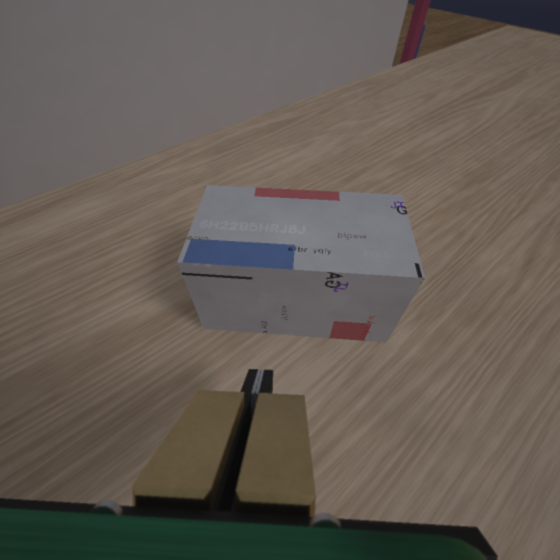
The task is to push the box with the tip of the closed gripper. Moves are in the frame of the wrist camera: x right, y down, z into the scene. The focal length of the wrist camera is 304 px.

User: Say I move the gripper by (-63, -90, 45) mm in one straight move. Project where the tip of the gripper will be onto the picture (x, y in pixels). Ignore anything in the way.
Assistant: (154, 201)

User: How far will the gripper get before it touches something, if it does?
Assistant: About 58 mm
